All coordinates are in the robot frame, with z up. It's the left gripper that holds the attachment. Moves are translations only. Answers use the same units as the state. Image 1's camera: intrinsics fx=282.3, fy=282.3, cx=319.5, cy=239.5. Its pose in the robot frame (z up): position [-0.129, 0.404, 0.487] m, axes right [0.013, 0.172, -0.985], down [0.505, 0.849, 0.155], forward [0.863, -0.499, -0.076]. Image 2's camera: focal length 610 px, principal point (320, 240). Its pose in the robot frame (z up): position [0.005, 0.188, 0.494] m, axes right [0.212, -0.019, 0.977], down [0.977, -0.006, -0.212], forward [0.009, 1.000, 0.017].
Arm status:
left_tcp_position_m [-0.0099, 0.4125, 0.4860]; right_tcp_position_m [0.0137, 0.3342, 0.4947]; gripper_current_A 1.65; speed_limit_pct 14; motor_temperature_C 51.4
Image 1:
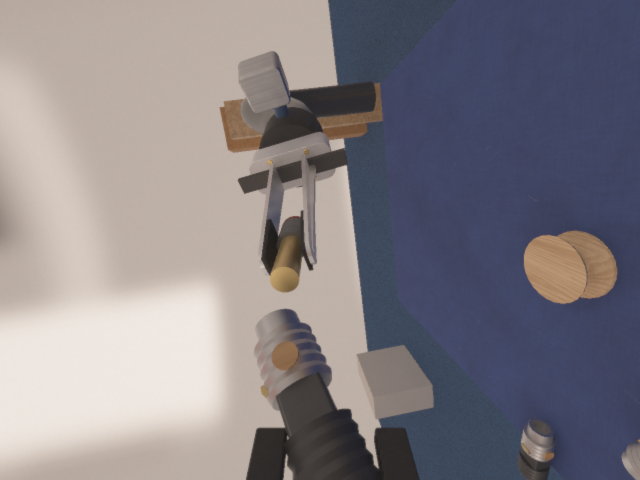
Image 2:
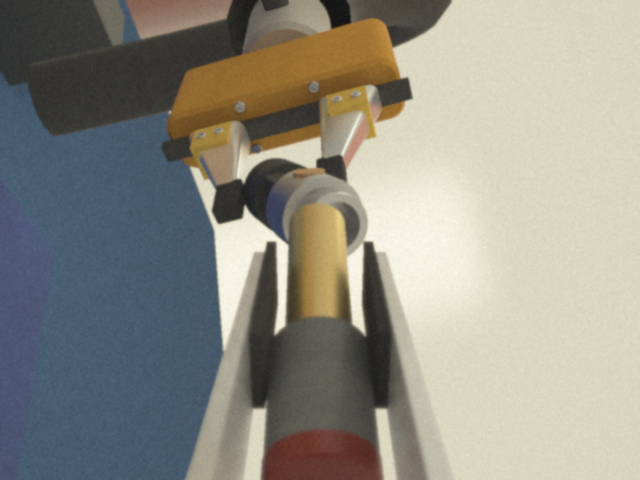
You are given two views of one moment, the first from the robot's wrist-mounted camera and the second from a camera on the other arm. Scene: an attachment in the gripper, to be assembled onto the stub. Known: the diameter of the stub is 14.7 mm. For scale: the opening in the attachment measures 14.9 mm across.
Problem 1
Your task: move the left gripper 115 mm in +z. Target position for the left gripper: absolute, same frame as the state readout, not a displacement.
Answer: [-0.0099, 0.4125, 0.6010]
